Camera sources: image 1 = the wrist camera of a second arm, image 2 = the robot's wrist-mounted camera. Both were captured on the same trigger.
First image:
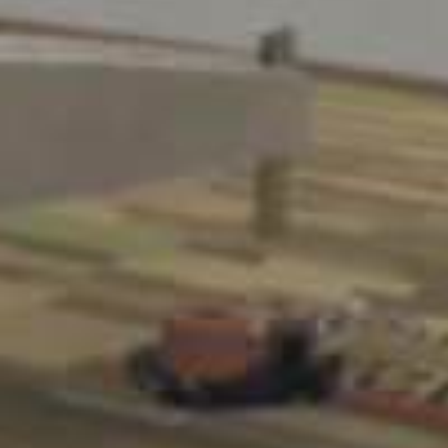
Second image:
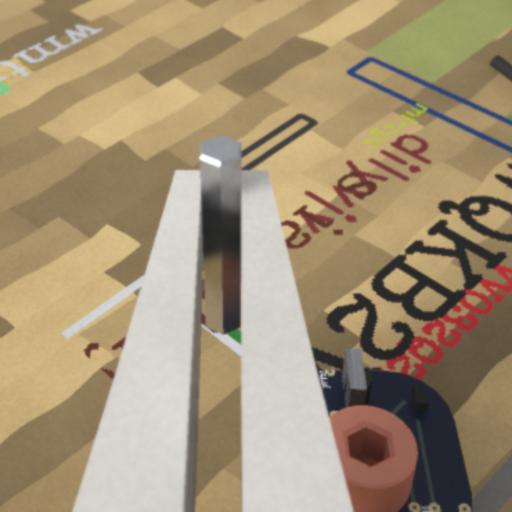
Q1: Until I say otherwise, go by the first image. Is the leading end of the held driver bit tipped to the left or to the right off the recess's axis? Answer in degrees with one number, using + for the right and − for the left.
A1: 2
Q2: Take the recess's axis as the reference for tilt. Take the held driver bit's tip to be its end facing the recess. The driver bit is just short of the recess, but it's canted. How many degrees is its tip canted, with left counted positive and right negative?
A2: -2°
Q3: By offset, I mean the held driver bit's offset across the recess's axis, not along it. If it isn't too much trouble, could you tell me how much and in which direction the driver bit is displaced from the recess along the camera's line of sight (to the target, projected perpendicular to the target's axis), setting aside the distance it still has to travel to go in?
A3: 29.2 mm away from the camera
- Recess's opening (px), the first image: (206, 313)
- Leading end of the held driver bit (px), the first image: (271, 237)
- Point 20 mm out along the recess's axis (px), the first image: (214, 204)
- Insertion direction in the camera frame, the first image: [-0.06, 0.95, 0.31]
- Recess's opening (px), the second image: (368, 443)
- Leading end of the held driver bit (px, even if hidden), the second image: (223, 320)
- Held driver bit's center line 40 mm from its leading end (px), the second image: (220, 153)
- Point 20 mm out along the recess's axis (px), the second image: (380, 366)
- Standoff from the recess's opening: 0.69 cm
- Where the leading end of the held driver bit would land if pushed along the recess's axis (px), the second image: (223, 345)
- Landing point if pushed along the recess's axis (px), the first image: (268, 272)
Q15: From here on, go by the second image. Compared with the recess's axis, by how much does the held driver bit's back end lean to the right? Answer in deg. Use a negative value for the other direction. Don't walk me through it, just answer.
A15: 0
